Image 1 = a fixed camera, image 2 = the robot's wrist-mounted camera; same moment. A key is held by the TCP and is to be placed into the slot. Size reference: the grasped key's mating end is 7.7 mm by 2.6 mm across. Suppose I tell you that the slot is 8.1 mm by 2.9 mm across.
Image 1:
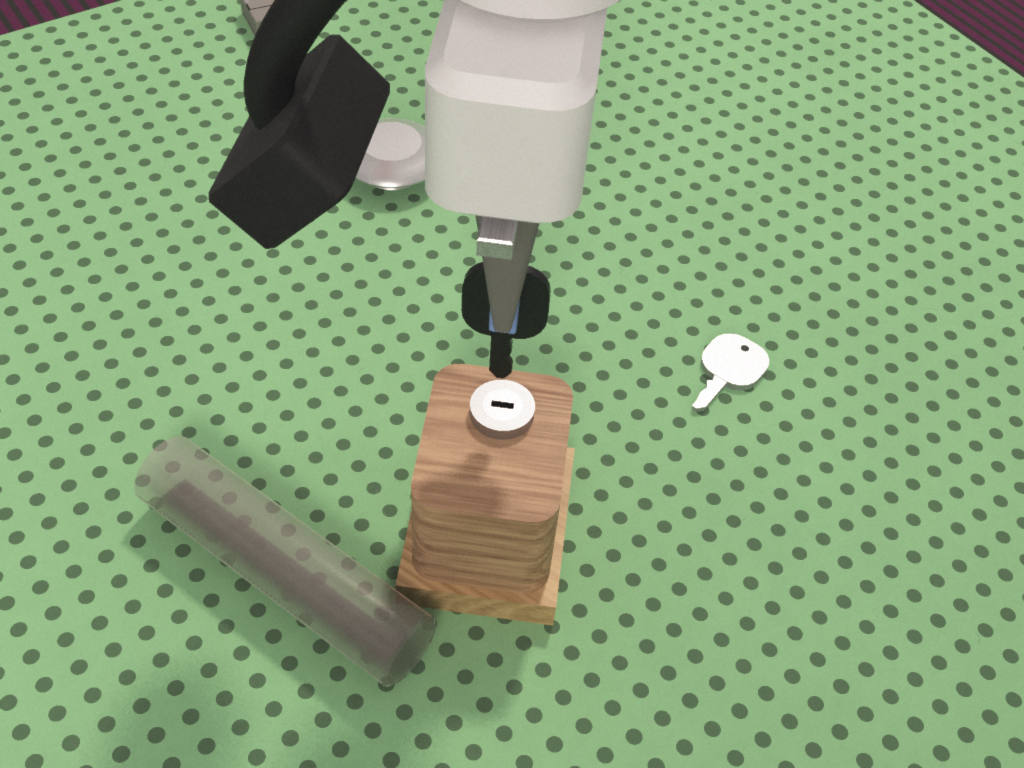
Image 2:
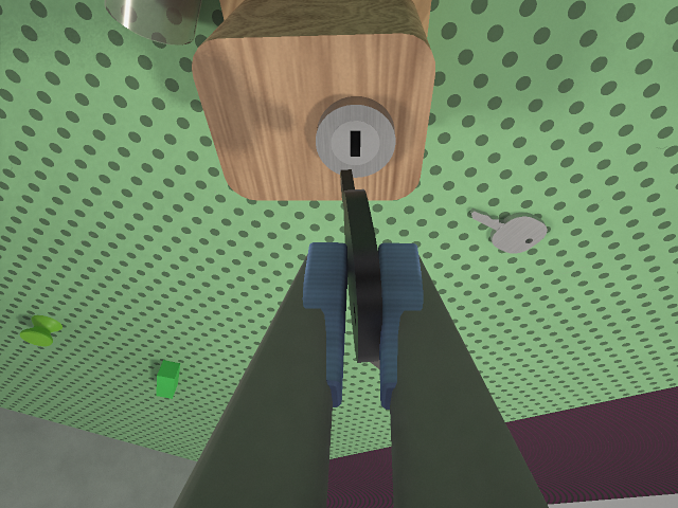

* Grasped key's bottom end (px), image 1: [500, 375]
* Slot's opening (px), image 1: [502, 404]
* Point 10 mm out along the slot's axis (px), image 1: [504, 386]
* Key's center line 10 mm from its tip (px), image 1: [502, 353]
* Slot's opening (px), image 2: [355, 144]
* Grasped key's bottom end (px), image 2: [345, 176]
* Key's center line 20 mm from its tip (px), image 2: [353, 230]
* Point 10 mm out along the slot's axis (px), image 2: [354, 163]
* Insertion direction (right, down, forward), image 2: [0.05, -0.72, 0.69]
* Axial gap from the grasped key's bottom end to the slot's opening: 17.8 mm
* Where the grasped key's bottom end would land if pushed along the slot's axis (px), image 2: [348, 139]
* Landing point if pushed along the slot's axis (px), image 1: [498, 408]

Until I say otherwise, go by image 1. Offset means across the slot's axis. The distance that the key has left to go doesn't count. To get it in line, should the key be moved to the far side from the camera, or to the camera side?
To the far side from the camera, 1.9 mm.

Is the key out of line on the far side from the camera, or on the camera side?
On the camera side, 1.9 mm.

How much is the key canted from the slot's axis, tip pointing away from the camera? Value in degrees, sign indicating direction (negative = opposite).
-7.0

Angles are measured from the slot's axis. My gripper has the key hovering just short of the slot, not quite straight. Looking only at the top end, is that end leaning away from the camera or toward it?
Away from the camera.

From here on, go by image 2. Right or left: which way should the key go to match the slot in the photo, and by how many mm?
Right, 2.1 mm

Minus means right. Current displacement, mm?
2.1 mm
